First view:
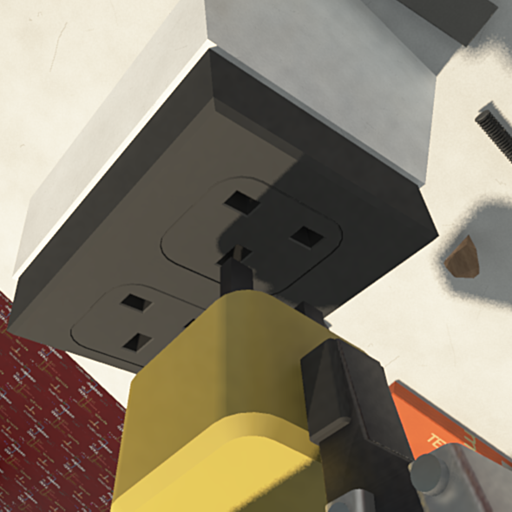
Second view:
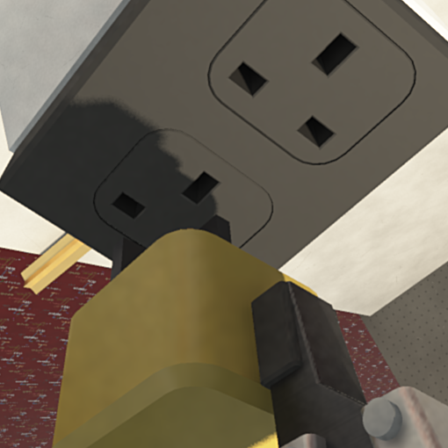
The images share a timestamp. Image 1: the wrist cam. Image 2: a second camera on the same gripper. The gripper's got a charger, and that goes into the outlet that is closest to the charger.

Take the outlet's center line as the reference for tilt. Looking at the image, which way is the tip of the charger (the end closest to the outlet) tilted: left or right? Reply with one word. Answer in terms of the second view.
left
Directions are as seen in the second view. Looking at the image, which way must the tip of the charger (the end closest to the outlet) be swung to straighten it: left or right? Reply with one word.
right
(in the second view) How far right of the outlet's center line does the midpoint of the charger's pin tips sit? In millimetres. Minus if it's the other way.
3
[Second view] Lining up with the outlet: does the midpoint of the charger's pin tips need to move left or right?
left
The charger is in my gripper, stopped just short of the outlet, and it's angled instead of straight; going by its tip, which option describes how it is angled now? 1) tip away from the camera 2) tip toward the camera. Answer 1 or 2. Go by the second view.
2
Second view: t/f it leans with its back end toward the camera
false
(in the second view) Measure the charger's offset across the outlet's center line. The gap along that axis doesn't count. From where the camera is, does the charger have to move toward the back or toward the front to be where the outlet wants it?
back
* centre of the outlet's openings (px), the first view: (252, 242)
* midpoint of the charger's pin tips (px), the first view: (247, 311)
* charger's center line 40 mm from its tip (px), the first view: (252, 462)
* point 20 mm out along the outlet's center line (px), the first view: (260, 304)
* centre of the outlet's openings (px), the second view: (182, 206)
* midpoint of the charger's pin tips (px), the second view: (190, 243)
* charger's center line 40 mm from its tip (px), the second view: (195, 403)
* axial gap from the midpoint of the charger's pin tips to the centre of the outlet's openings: 19 mm
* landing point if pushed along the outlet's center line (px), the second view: (193, 196)
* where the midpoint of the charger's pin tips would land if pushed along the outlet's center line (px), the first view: (240, 251)
